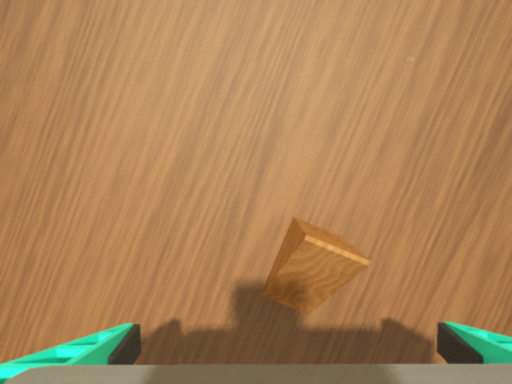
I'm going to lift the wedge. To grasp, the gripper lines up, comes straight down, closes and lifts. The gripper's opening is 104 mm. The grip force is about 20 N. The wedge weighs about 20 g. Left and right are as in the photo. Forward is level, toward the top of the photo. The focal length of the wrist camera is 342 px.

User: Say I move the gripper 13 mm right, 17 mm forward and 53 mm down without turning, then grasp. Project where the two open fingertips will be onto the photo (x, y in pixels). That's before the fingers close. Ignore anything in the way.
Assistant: (201, 254) and (408, 252)

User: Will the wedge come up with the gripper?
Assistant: Yes.

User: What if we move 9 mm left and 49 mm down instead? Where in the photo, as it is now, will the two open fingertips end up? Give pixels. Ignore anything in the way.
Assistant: (156, 288) and (366, 287)

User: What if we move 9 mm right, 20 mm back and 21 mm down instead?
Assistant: (179, 359) and (429, 358)

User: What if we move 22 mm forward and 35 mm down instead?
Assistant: (166, 252) and (397, 250)

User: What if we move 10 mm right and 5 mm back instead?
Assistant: (170, 351) and (465, 350)

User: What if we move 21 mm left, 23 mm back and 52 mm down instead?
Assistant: (135, 329) and (339, 328)
